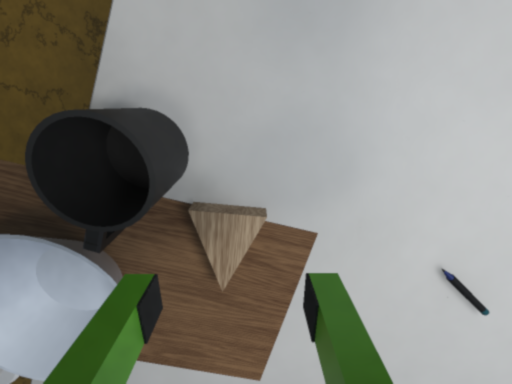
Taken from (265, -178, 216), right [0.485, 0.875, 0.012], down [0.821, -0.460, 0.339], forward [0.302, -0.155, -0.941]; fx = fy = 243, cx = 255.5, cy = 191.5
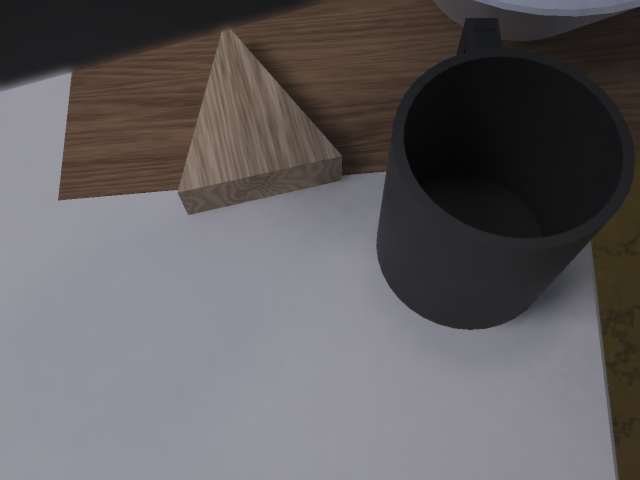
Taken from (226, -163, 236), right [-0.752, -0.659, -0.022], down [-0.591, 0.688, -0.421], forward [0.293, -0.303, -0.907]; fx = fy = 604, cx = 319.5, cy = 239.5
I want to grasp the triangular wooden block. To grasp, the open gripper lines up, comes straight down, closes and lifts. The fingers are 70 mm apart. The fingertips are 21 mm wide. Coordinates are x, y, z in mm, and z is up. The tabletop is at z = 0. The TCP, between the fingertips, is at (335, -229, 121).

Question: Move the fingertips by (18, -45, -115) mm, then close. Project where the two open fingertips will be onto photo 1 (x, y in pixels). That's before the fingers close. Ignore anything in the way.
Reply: (175, 237) and (247, 236)

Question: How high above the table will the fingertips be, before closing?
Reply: 6 mm

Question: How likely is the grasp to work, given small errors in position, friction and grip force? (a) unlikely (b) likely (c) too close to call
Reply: a
